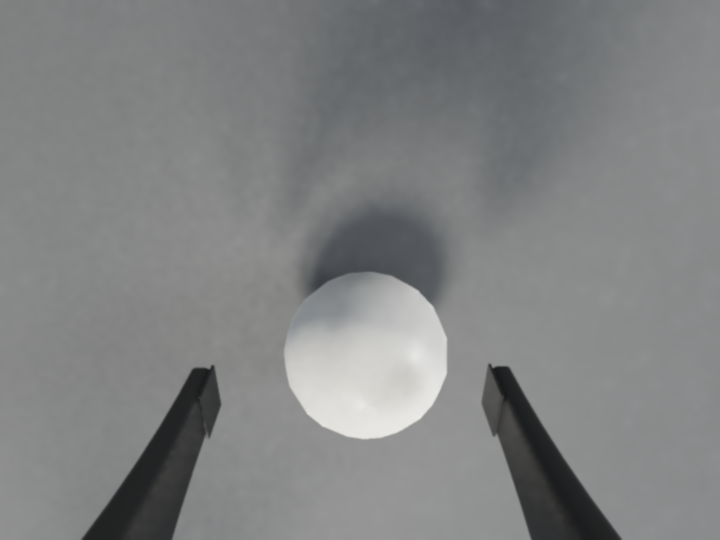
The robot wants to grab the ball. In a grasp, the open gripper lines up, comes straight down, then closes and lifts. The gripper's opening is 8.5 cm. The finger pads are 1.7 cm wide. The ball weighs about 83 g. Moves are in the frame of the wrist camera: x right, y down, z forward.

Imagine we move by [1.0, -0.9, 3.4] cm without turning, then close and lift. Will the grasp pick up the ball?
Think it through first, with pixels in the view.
Open fingertips: [271, 341] and [486, 340]
Their height above the table: 3.2 cm
Way in: clear.
The fingers overlap it by 3.2 cm from their tips.
Width at the pads: 6.3 cm
Once gripped, the pads press on it head-on.
Weight: about 83 g
Center of mass: [365, 352], 0.6 cm horizontally from the middle of where it's gripped
The pads can hold that.
Answer: Yes.

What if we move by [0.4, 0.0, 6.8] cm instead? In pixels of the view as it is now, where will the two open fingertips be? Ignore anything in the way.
[272, 348] and [453, 347]

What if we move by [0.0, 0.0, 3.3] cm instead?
[244, 363] and [461, 362]
